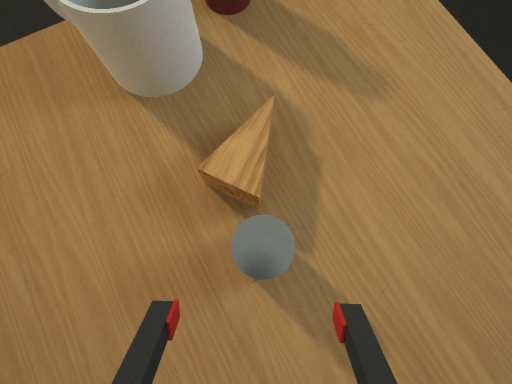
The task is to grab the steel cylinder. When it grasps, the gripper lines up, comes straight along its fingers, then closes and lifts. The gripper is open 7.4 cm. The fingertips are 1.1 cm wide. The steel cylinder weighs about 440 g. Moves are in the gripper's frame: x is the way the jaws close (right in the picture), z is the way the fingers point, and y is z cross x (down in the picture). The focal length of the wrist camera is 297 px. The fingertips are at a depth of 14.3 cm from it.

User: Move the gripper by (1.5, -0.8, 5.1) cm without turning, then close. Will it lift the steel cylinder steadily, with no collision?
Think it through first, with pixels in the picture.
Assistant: Open fingertips: (221, 240) and (338, 242)
Their height above the table: 3.2 cm
Way in: clear.
The fingers overlap it by 3.5 cm from their tips.
Width at the pads: 3.4 cm
Once gripped, the pads press on it head-on.
Weight: about 440 g
Center of mass: (262, 250)
The pads can hold that.
Answer: Yes.

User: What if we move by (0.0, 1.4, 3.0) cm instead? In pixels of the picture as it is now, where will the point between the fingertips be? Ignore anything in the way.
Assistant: (256, 292)

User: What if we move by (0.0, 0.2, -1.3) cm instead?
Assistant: (255, 332)

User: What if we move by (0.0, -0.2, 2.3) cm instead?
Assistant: (256, 277)

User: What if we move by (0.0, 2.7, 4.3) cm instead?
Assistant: (256, 295)

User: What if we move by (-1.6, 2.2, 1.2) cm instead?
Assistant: (226, 324)

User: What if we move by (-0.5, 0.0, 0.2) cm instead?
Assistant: (246, 306)

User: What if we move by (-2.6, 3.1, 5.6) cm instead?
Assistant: (219, 288)
